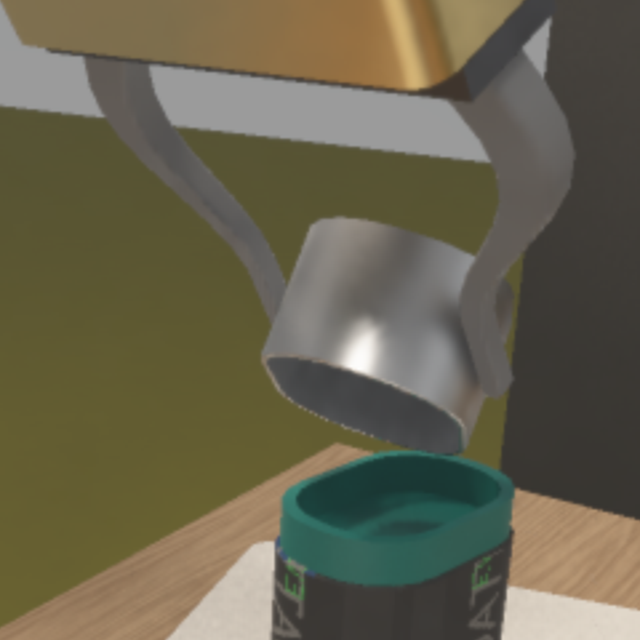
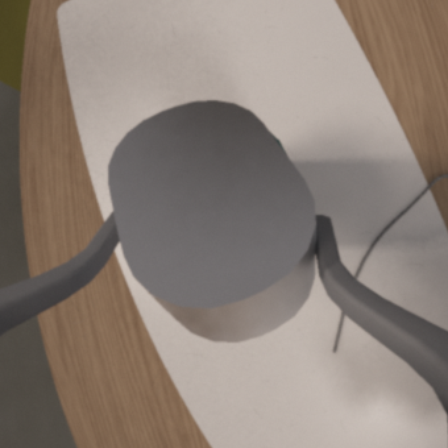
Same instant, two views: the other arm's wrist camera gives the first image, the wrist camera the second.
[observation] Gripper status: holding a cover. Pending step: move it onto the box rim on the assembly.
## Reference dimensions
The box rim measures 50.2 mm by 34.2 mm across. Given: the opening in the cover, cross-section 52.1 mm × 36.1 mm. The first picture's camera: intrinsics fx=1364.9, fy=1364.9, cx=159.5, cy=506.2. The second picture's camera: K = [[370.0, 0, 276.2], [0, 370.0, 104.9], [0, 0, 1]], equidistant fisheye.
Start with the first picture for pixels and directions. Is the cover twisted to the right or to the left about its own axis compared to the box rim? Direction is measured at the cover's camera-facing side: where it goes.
right
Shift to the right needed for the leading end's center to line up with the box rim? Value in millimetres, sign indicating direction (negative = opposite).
8
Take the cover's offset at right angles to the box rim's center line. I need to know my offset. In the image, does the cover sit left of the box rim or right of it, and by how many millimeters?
Left of it, 8 mm
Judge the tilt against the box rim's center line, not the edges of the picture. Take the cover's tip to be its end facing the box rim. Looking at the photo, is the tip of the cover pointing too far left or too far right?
It's pointing too far left.
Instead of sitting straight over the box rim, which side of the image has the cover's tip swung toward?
Left
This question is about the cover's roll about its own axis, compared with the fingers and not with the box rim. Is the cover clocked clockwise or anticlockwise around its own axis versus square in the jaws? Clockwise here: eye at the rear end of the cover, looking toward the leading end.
anticlockwise
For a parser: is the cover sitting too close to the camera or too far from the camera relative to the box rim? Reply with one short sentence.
It is too close to the camera.
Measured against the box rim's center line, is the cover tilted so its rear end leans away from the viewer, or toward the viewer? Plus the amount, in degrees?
31° away
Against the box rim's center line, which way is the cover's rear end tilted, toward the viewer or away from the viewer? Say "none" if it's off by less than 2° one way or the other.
away
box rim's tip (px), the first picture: [399, 492]
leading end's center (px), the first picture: [364, 407]
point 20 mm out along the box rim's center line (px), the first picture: [407, 396]
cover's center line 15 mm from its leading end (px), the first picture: [392, 333]
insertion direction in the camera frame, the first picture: [-0.01, 0.92, 0.40]
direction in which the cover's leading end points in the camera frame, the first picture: [-0.36, 0.93, -0.07]
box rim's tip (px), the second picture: [234, 199]
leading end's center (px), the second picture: [222, 242]
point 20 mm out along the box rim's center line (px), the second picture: [226, 197]
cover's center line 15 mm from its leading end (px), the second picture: [209, 210]
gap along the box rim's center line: 20 mm
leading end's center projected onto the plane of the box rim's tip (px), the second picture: [231, 236]
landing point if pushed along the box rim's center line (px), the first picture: [357, 507]
